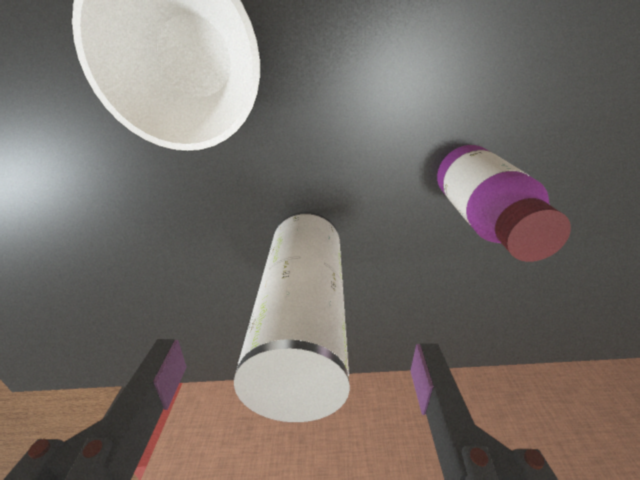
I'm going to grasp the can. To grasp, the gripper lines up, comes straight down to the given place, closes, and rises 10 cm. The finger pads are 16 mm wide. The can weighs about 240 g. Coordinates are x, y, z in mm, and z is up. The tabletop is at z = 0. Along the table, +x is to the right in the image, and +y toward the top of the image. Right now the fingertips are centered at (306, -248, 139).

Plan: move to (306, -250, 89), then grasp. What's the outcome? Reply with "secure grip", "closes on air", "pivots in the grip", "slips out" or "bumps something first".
slips out

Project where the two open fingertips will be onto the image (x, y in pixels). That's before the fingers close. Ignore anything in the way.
(217, 282) and (389, 284)

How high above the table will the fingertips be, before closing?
89 mm

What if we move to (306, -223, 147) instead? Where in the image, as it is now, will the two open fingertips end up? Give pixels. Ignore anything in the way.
(157, 323) and (429, 327)

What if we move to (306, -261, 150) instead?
(179, 400) and (414, 404)

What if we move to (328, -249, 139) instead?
(235, 356) and (466, 360)

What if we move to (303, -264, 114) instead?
(202, 336) and (390, 339)
